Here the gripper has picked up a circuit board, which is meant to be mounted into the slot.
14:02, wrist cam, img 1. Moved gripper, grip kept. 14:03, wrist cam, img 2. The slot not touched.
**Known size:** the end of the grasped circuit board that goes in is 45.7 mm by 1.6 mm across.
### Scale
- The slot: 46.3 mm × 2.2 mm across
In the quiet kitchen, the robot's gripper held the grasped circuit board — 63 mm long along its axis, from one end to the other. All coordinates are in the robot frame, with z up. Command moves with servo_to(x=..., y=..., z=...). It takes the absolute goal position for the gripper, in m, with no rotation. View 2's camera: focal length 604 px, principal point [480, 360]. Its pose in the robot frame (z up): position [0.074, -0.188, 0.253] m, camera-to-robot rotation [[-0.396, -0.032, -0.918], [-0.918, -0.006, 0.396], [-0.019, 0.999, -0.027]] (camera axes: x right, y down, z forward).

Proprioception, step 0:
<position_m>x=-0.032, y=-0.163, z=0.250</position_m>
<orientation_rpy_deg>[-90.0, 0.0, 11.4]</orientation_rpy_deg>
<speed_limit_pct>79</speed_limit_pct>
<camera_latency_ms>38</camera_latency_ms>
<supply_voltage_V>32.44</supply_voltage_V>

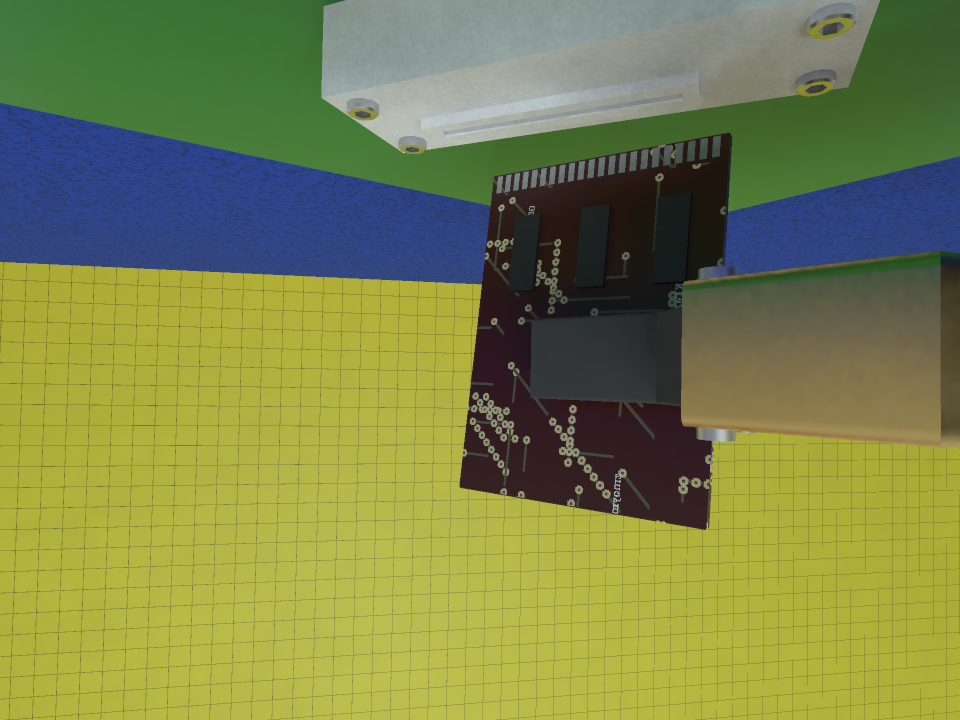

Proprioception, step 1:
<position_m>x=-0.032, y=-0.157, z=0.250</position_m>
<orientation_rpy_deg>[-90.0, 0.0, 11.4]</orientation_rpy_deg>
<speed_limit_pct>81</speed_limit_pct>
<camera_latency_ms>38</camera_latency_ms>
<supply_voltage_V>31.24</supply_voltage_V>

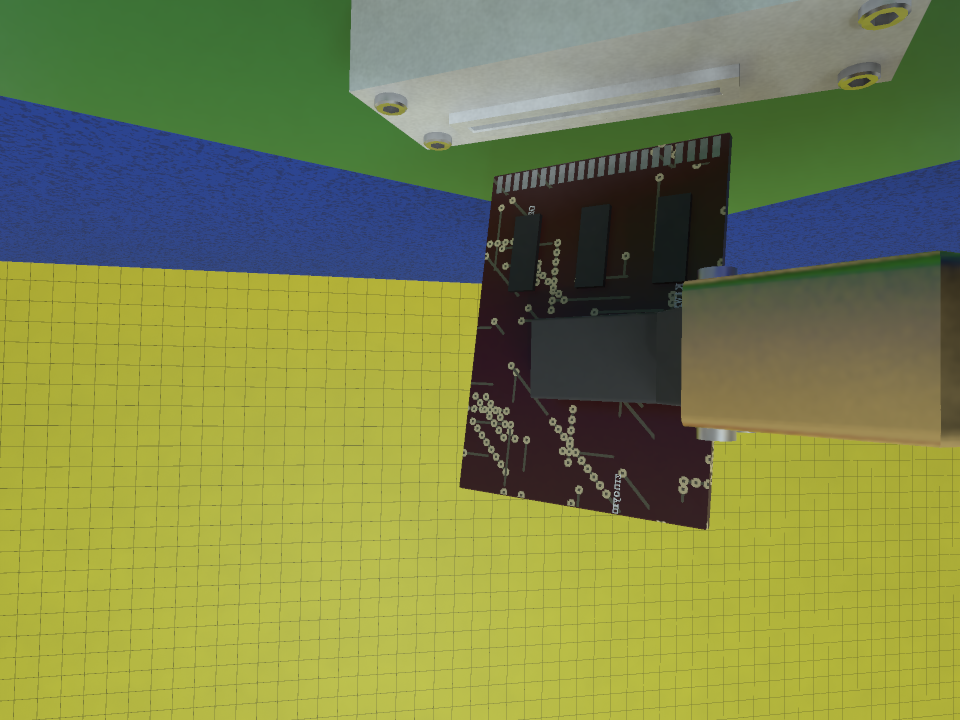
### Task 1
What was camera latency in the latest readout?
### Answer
38 ms
